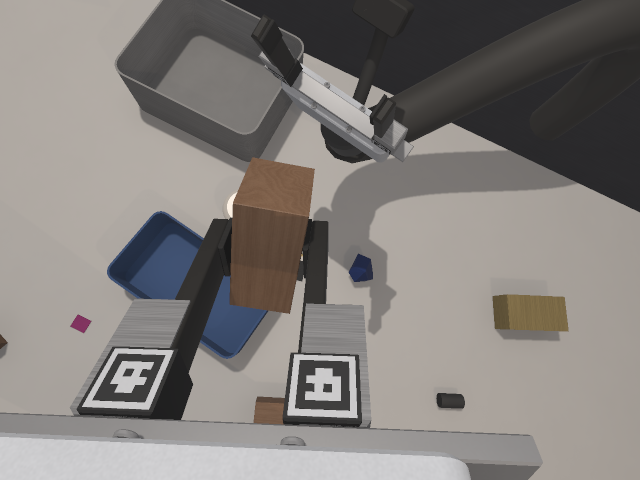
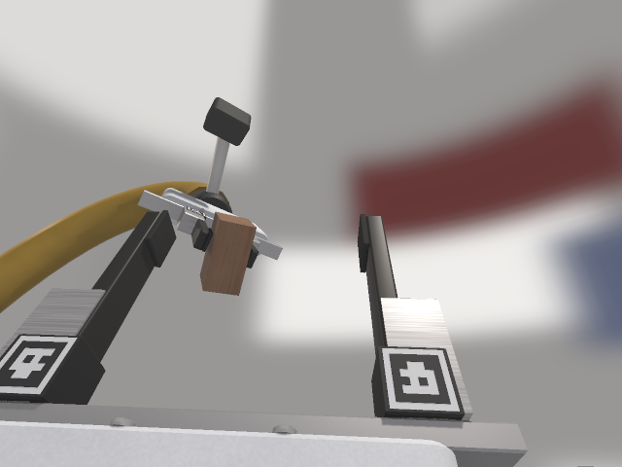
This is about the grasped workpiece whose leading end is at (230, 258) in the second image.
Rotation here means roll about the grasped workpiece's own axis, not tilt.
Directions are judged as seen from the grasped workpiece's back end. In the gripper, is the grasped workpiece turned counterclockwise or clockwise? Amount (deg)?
10.7 degrees clockwise
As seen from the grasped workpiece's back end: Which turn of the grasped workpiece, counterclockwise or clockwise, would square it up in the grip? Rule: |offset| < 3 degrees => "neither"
counterclockwise
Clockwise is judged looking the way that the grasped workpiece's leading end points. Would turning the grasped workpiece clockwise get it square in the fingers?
no
